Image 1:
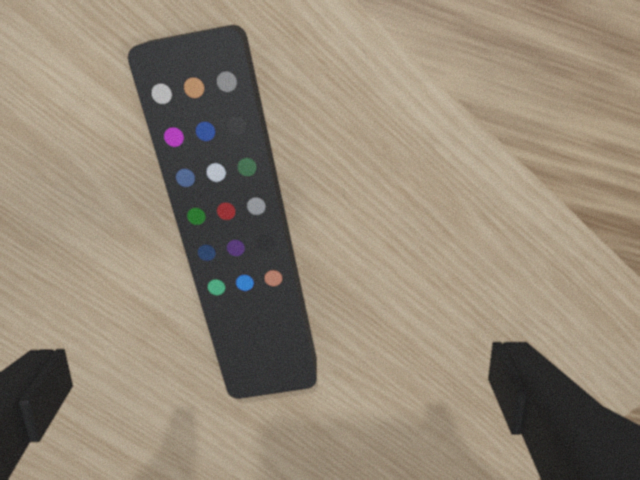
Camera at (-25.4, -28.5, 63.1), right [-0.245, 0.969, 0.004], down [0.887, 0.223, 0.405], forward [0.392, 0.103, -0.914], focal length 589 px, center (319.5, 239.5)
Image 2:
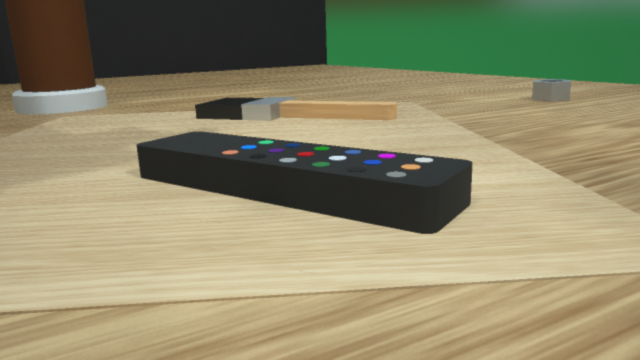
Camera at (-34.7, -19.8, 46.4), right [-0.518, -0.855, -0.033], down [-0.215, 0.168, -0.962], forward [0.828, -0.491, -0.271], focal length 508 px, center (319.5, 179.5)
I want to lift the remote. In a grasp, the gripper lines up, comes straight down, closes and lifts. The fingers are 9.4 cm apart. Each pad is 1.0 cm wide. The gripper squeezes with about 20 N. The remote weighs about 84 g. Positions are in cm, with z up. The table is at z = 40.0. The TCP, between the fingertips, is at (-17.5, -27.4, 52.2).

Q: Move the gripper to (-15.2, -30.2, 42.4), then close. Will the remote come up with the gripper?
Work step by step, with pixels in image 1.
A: Open fingertips: (90, 249) and (333, 245)
Their height above the table: 2.4 cm
Way in: clear.
Between the pads: nothing. They close 0.7 cm short of it.
Answer: No.

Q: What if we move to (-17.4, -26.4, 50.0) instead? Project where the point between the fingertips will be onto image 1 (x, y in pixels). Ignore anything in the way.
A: (320, 326)
